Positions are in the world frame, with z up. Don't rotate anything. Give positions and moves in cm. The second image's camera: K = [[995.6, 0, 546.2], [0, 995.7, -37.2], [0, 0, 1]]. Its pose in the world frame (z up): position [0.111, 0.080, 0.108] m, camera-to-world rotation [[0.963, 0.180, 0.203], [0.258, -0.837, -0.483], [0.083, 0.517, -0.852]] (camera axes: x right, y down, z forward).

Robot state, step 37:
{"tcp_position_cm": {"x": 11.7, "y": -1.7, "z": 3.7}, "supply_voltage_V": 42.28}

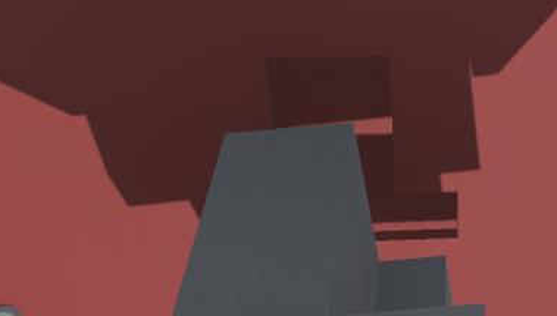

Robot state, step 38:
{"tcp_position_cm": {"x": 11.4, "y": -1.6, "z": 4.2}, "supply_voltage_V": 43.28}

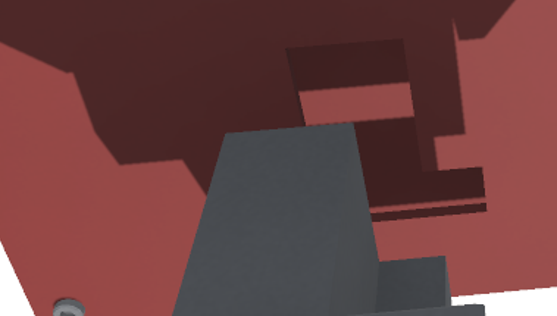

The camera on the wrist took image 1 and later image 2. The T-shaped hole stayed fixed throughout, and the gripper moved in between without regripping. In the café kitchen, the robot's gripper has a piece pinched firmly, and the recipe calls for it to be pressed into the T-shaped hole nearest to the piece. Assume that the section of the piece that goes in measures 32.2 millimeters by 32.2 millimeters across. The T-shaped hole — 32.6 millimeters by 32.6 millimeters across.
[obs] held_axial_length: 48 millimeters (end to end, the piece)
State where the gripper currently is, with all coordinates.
{"x": 11.4, "y": -1.6, "z": 4.2}
